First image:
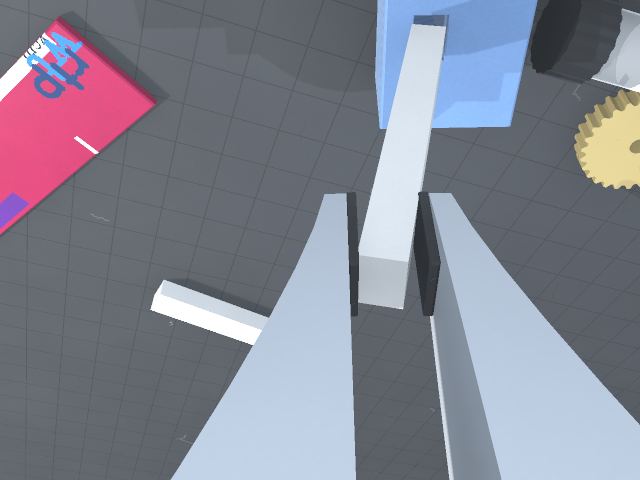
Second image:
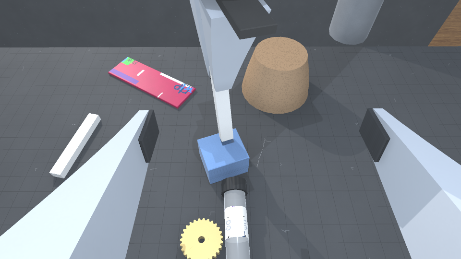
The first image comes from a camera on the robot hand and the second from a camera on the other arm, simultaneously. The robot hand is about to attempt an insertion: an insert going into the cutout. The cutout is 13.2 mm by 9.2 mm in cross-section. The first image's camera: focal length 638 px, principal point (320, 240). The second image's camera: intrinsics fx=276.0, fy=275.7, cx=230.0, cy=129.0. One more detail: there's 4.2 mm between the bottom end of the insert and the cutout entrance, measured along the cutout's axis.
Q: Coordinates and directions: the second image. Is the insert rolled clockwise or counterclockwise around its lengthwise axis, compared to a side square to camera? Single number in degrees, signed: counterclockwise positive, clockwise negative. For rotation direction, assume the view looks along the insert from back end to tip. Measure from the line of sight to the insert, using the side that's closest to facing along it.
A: 13.6

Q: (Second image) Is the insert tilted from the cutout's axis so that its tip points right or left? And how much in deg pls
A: Right, 4.0°

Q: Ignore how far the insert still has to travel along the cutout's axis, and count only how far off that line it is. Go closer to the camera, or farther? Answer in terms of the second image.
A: Closer.

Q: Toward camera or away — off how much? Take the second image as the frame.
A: 1 mm away from the camera.

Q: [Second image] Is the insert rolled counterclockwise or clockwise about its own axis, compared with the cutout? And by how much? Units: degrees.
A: Clockwise, 0.5°

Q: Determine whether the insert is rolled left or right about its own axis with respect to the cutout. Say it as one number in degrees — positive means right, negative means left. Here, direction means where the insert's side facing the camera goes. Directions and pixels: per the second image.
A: -0.5

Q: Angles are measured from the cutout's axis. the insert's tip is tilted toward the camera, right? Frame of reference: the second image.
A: yes

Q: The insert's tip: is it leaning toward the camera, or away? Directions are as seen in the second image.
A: toward

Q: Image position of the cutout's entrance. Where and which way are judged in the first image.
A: (429, 38)

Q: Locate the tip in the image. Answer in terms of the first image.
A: (426, 47)

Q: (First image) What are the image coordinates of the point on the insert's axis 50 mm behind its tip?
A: (404, 162)

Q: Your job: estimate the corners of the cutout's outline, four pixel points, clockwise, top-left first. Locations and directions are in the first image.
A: (414, 16), (449, 15), (443, 60), (410, 61)

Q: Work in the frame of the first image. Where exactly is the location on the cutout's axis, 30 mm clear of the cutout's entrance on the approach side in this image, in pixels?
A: (443, 99)

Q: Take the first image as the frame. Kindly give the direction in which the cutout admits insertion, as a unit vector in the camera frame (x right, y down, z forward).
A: [0.01, -0.71, 0.71]

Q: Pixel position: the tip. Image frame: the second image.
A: (226, 137)

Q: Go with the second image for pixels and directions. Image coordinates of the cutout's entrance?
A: (227, 140)

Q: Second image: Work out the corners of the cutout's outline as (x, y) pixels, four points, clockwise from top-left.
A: (219, 138), (231, 135), (234, 142), (222, 145)

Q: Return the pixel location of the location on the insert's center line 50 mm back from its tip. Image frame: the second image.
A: (221, 99)

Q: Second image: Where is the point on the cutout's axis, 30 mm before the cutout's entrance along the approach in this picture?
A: (226, 123)

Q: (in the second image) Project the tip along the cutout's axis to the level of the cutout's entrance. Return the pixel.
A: (226, 139)

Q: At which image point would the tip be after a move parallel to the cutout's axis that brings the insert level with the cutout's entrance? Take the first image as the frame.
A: (424, 40)
